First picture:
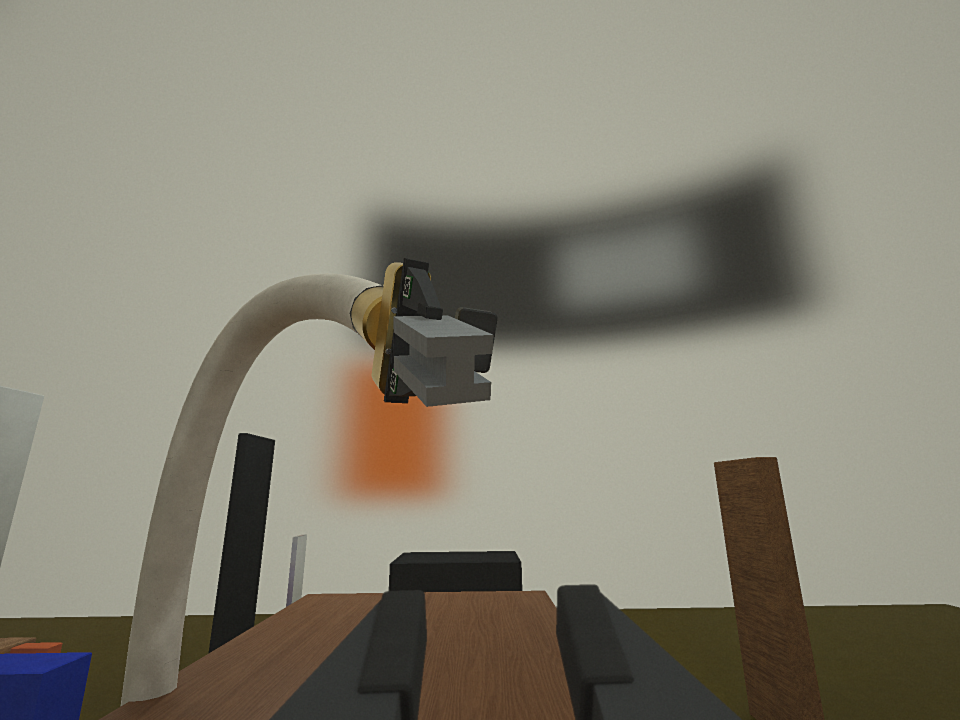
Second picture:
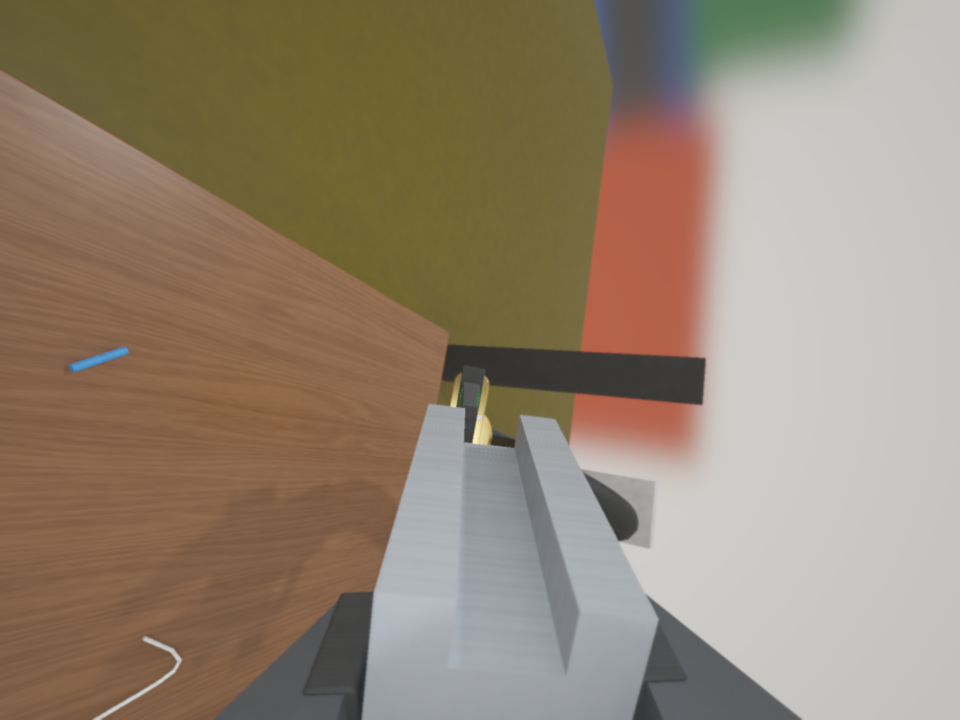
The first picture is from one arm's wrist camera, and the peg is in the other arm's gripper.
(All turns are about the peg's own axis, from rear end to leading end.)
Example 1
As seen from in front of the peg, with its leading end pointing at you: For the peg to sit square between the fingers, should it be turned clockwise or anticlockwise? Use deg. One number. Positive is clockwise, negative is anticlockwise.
+9

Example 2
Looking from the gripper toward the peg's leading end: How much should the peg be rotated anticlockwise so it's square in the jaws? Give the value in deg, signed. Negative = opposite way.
+9
